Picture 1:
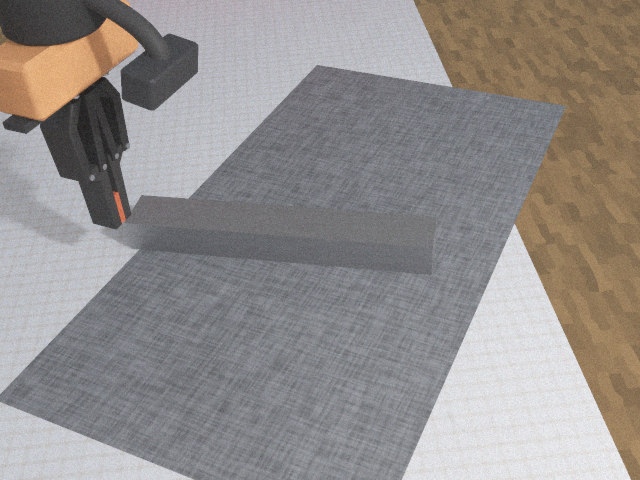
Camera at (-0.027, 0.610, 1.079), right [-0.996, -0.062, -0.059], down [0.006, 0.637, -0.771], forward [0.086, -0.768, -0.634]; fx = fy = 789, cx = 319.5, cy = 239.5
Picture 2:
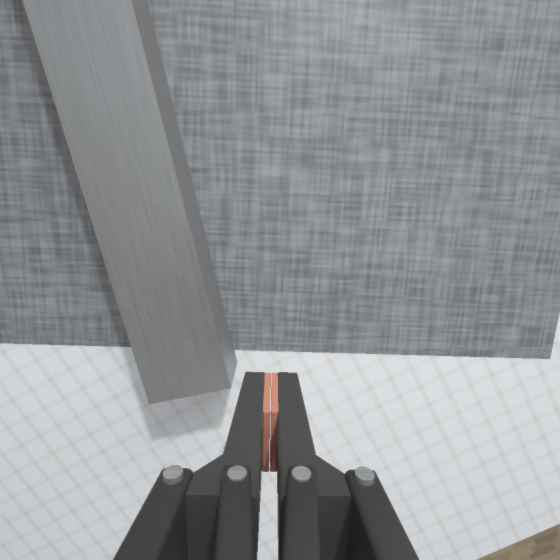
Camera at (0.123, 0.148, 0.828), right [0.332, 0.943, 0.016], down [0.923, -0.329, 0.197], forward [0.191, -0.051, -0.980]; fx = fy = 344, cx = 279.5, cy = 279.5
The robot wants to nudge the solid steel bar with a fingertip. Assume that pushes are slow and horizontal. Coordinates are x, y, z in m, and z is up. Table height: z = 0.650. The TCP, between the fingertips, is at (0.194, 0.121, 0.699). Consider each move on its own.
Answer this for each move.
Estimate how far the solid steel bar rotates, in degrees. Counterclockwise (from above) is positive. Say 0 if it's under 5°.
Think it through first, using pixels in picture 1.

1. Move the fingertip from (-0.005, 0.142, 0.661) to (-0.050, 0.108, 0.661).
Center of mass: (280, 233)
Path: (360, 270) to (415, 242)
Looking along the push, its line passes 0.076 m right of the center of mass.
Pushing on the right turns it counterclockwise.
Answer: 13

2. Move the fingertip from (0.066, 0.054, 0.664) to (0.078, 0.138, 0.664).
Center of mass: (280, 233)
Path: (281, 201) to (257, 264)
Looking along the push, its line passes 0.009 m right of the center of mass.
Pushing on the right turns it counterclockwise.
Answer: 19

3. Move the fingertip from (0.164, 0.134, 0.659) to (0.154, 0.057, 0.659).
Center of mass: (280, 233)
Path: (154, 266) to (185, 208)
Looking along the push, its line passes 0.095 m left of the center of mass.
Pushing on the left turns it clockwise.
Answer: -22
